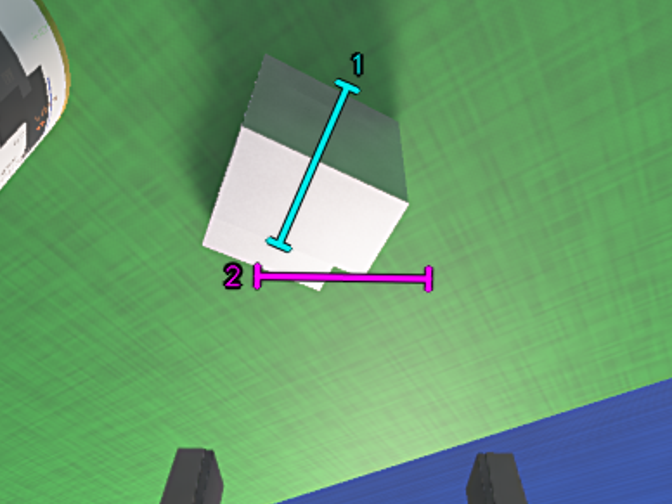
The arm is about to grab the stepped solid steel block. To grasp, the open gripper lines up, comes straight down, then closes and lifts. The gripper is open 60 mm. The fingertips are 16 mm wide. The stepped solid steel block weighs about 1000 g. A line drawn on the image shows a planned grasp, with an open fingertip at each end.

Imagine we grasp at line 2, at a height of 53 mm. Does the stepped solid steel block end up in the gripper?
No.
